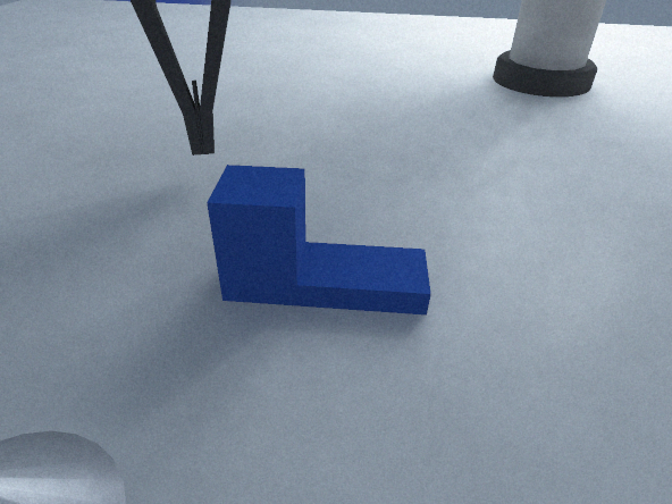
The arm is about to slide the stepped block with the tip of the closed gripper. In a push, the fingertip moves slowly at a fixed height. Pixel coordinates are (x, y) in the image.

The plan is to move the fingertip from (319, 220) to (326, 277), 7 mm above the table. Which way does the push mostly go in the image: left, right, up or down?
down

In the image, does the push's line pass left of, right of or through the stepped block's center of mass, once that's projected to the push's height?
Right of it

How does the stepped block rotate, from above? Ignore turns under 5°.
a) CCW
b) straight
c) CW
c
